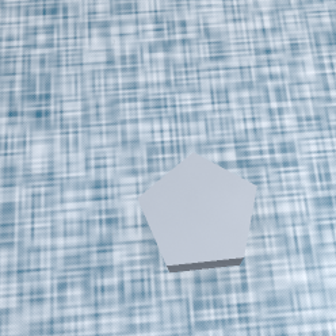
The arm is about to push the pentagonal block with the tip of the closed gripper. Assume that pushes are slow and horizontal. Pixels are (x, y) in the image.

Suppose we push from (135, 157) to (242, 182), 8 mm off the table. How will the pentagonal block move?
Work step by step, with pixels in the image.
In the image, it goes mostly right.
The center of mass is at (199, 217).
The push's line passes above the center of mass.
Pushing right, above the center of mass, turns it clockwise.
Answer: It slides, and turns clockwise by about 50° (seen from above).
